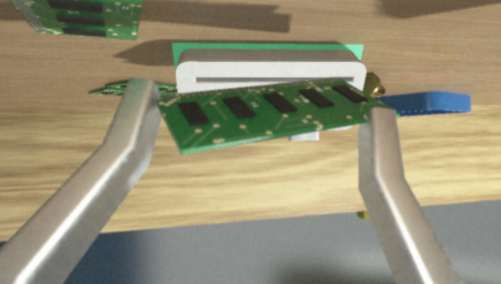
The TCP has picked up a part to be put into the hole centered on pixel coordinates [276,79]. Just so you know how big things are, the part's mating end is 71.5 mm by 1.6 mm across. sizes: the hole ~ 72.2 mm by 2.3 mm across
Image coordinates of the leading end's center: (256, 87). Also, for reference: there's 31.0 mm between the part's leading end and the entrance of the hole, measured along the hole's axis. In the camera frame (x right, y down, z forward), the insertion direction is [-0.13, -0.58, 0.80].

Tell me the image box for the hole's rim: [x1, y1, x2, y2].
[197, 77, 352, 82]
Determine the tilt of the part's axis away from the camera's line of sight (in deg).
33°
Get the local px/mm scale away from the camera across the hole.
2.0
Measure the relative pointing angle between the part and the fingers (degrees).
45°
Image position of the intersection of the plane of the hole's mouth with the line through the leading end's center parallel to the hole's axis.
(250, 54)
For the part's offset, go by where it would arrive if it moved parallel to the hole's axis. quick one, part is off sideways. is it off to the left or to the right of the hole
to the left
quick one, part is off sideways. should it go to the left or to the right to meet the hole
to the right
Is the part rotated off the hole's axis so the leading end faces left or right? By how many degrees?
left, 20°
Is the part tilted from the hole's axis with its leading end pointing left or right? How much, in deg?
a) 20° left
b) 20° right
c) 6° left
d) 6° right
a
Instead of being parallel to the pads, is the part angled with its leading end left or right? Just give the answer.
left
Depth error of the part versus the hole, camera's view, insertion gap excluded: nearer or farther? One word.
nearer
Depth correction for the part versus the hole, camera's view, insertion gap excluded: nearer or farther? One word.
farther
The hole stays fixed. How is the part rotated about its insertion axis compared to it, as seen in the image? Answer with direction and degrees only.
clockwise 3 degrees
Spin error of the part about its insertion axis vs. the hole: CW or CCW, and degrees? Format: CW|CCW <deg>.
CW 3
